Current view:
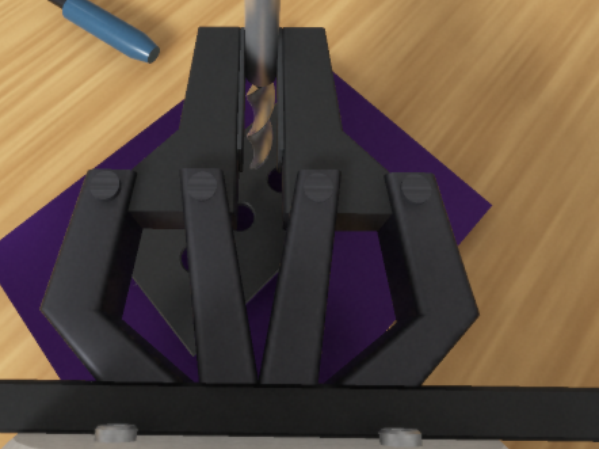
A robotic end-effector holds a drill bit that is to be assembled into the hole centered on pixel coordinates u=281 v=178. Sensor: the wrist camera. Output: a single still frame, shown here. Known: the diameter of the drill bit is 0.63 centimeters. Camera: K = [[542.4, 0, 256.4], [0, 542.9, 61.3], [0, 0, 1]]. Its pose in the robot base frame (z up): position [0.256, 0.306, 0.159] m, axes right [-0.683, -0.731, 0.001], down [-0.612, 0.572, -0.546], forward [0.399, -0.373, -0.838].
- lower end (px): (259, 161)
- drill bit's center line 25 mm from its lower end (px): (260, 103)
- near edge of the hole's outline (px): (280, 191)
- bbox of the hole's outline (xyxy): [268, 166, 294, 191]
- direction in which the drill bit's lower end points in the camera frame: [-0.01, 0.64, 0.77]
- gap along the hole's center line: 9.7 mm
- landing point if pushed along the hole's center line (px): (259, 175)
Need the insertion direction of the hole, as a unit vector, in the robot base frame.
[0.00, 0.00, -1.00]
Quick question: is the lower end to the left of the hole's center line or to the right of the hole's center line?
left
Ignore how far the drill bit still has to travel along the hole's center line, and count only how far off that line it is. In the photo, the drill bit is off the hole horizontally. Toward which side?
The left side
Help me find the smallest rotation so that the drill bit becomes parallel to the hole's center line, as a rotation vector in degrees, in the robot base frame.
[-5, -5, 0]
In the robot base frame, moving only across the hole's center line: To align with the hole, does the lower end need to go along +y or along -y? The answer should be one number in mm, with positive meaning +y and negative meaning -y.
-3.7
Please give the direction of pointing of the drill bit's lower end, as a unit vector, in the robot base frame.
[-0.08, 0.09, -0.99]
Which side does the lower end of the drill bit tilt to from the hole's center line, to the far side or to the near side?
near side
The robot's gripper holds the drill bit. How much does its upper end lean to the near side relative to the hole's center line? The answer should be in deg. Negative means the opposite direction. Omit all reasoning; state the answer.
-7
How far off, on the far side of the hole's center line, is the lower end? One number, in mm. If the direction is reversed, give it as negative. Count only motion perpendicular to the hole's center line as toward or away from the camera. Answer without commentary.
0.5
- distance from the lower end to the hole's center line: 6.0 mm
